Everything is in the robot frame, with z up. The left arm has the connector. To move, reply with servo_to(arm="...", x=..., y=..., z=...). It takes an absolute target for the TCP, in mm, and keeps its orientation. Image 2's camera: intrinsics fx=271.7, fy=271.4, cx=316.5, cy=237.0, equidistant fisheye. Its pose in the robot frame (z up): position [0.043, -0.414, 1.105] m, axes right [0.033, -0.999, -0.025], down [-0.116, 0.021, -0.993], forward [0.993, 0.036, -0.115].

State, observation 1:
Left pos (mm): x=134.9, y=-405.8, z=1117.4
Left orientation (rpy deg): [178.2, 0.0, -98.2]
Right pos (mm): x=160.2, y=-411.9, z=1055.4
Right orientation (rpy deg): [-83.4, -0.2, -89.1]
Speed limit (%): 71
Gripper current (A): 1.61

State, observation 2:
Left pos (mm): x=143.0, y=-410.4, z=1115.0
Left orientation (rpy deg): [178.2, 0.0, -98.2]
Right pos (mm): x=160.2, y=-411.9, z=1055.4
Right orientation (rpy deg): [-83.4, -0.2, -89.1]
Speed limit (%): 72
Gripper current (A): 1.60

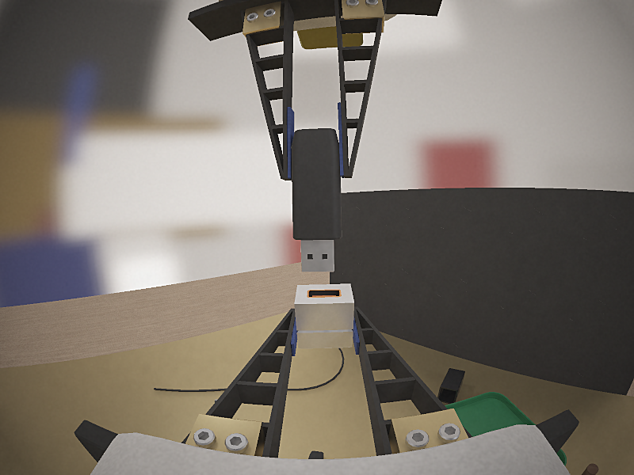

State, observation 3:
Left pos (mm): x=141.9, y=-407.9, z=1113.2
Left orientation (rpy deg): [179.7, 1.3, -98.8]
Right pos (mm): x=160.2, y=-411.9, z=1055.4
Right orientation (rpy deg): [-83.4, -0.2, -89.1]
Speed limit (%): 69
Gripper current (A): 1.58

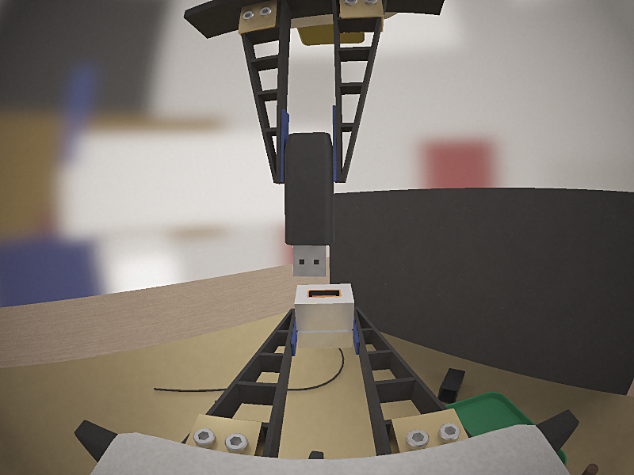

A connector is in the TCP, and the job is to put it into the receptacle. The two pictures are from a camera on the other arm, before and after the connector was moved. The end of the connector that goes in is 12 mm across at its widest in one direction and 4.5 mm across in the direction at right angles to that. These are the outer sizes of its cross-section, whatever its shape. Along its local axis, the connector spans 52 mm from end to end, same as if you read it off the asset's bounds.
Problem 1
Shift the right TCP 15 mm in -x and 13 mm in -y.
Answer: servo_to(arm="right", x=145.2, y=-424.9, z=1055.4)
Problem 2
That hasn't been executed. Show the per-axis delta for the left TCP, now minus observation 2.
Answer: x=-1.1, y=2.5, z=-1.8
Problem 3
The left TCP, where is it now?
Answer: x=141.9, y=-407.9, z=1113.2
